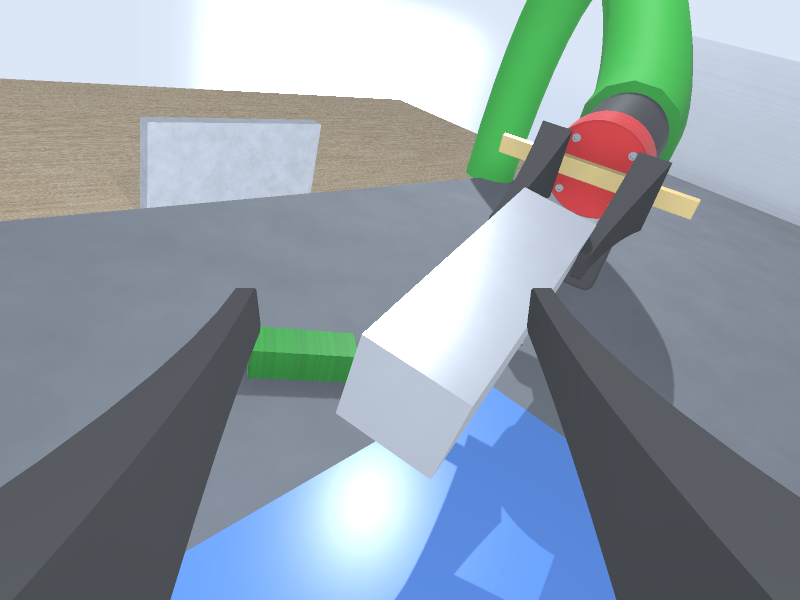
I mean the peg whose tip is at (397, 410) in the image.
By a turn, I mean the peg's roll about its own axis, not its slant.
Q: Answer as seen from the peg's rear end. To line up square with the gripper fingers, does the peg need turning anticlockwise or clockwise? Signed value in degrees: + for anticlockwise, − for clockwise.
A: -8
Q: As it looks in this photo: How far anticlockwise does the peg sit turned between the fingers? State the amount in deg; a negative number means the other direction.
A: -8
